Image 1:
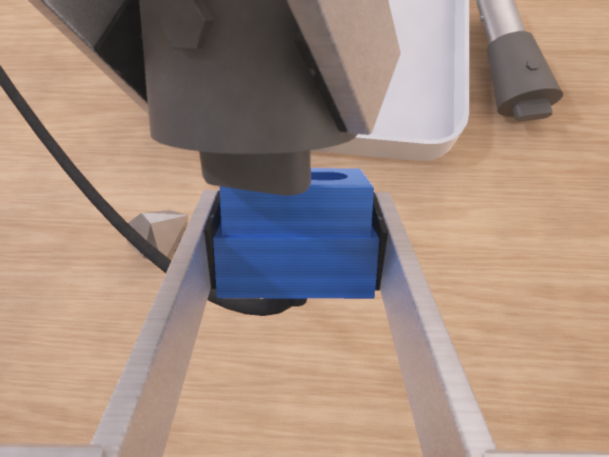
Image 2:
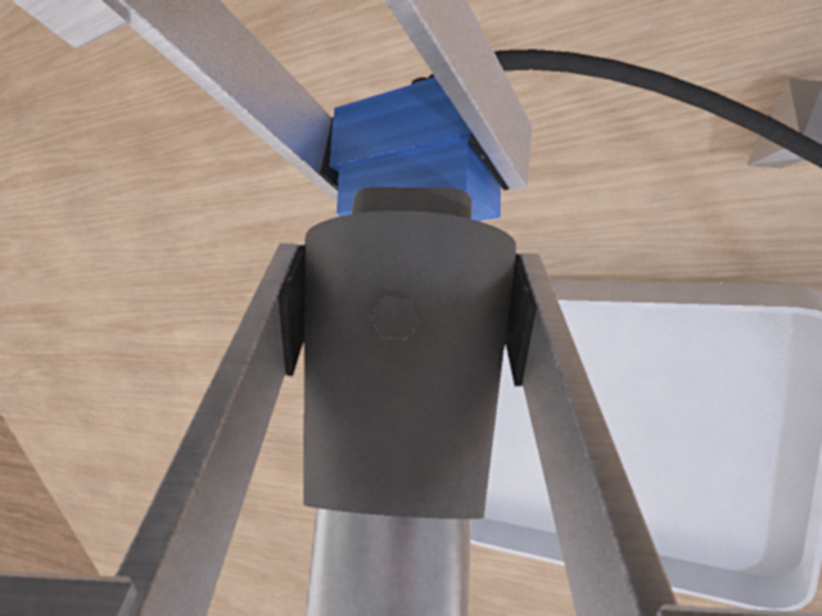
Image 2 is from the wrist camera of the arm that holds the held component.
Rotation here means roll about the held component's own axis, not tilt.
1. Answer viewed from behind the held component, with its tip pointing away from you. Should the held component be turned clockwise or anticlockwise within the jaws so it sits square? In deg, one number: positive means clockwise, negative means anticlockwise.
5
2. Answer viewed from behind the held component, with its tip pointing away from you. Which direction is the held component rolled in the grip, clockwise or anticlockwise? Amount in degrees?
anticlockwise, 5°
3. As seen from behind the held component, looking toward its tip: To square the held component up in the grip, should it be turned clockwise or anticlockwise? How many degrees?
clockwise, 5°
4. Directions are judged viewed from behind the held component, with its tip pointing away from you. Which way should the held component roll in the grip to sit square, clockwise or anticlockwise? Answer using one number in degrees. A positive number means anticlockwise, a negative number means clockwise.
-5
